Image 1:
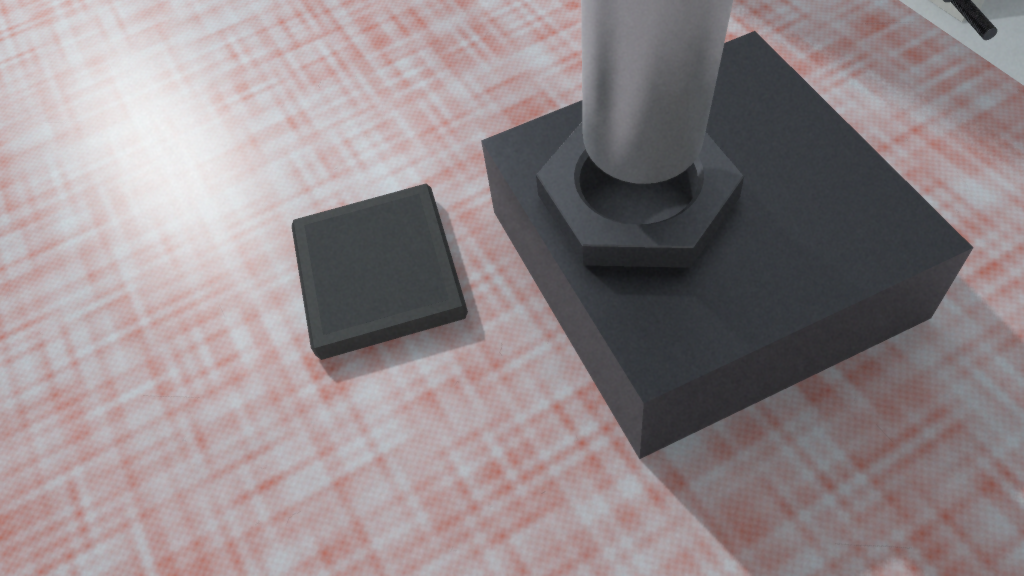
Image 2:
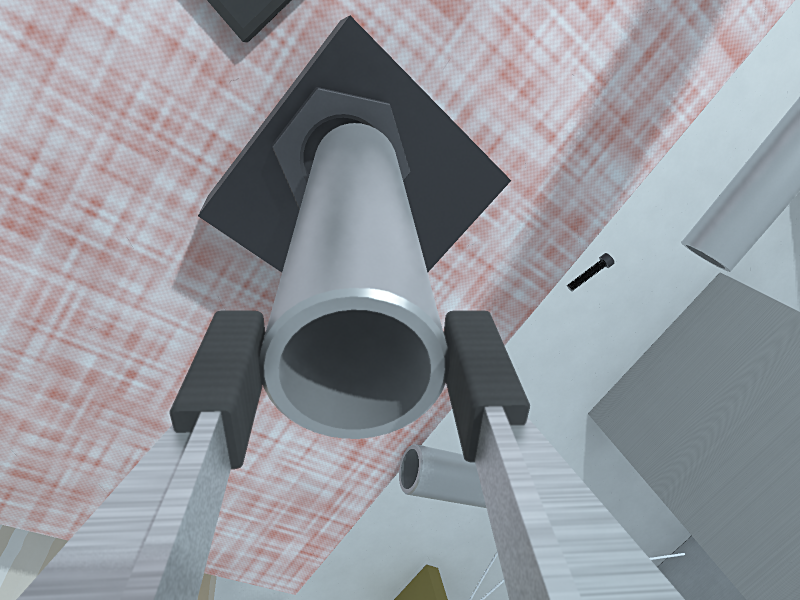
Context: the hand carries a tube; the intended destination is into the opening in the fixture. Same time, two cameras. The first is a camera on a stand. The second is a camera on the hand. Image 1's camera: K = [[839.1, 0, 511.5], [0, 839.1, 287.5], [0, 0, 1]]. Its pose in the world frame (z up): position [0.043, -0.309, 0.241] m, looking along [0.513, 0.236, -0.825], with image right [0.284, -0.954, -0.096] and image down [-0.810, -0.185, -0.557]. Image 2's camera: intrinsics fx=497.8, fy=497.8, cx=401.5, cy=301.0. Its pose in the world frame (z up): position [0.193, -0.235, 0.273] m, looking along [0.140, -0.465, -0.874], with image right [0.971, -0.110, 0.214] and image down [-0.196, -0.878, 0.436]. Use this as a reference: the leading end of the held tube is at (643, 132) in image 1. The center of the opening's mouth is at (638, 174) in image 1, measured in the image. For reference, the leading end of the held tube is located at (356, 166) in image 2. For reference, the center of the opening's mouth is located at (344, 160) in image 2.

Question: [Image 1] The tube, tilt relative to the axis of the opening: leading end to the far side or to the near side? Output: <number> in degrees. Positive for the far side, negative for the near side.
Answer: 9

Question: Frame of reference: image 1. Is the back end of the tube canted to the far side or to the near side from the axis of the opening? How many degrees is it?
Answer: Near side, 9°

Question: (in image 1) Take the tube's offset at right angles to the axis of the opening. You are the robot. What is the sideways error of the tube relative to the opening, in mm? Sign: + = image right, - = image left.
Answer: +0.8 mm

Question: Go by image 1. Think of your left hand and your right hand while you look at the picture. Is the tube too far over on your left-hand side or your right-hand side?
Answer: It's too far over on the right-hand side.

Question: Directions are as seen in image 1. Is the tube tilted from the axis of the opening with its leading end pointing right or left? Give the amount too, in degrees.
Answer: Left, 2°

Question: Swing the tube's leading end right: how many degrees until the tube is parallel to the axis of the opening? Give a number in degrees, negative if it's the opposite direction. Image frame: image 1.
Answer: 2

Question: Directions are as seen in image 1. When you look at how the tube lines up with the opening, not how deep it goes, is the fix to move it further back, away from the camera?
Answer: No

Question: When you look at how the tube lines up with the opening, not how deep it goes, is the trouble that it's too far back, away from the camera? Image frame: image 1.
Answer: Yes
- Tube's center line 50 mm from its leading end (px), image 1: (655, 6)
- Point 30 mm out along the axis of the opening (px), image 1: (641, 100)
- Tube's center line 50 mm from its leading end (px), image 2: (356, 207)
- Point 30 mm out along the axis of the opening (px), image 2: (352, 175)
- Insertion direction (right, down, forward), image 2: [-0.21, -0.44, 0.87]
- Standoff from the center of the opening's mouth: 14.4 mm
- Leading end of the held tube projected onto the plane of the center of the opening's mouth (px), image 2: (351, 159)
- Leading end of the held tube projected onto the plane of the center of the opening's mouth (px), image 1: (641, 166)

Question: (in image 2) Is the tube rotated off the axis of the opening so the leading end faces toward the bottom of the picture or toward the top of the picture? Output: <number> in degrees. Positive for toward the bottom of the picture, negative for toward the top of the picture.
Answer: -4
